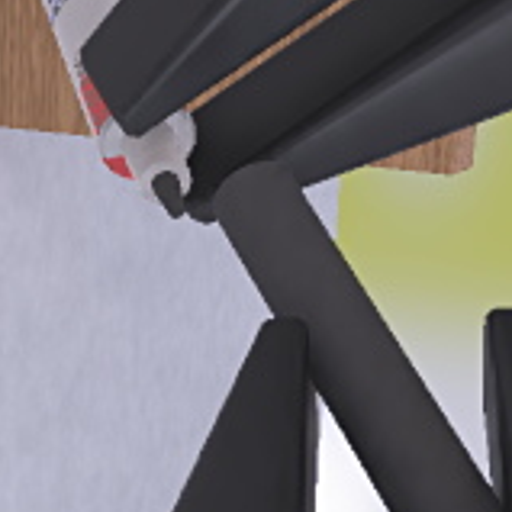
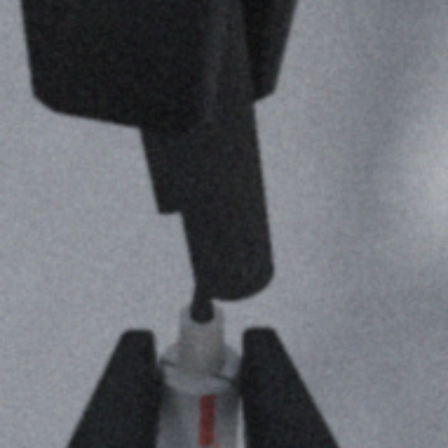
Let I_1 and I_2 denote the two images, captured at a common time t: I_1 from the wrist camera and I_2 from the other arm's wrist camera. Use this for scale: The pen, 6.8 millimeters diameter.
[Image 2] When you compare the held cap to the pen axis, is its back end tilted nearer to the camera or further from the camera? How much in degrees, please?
4° nearer
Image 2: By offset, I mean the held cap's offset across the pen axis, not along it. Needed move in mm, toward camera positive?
-8.9 mm
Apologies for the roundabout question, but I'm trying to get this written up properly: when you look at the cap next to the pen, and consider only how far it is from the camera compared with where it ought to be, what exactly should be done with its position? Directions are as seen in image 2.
Move it farther from the camera
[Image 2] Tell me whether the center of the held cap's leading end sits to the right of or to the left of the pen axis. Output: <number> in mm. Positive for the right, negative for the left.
+3.8
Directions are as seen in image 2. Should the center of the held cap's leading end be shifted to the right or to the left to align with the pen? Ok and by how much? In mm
3.8 mm left
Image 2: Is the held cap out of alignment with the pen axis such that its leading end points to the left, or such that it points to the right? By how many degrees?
10° right
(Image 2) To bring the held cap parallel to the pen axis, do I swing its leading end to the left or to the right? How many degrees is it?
10° left
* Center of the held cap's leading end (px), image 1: (252, 193)
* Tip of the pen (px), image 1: (177, 211)
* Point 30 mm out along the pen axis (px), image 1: (252, 392)
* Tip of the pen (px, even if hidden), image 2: (202, 283)
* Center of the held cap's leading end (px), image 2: (234, 275)
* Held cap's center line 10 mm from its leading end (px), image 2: (222, 205)
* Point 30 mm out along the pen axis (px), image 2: (209, 56)
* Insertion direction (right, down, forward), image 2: [-0.02, 0.71, 0.70]
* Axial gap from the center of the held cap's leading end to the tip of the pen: 8.0 mm
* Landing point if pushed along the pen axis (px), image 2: (231, 328)
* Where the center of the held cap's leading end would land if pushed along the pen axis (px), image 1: (231, 150)
